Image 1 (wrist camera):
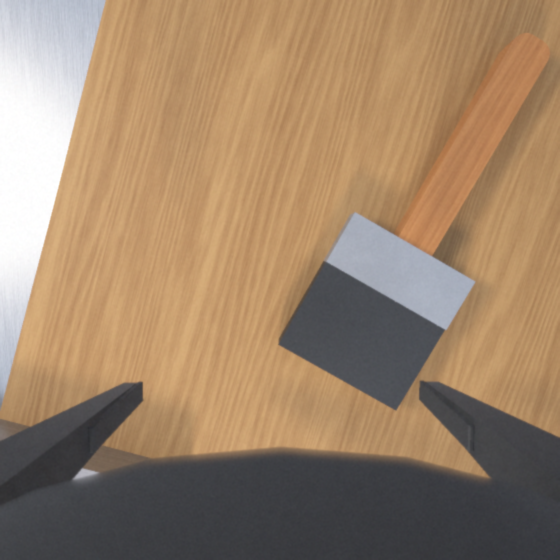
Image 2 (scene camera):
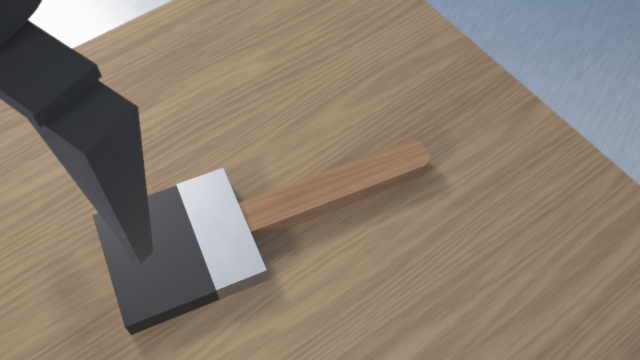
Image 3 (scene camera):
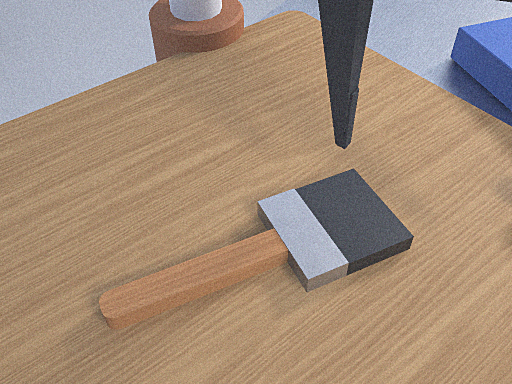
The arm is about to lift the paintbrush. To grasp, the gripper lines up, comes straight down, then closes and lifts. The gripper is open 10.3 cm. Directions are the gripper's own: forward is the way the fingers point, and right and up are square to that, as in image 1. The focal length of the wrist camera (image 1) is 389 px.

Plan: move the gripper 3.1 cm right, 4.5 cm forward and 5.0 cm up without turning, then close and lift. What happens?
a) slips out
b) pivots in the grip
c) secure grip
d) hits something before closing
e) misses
c

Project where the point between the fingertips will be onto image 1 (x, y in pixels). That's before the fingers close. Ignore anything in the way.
(343, 254)
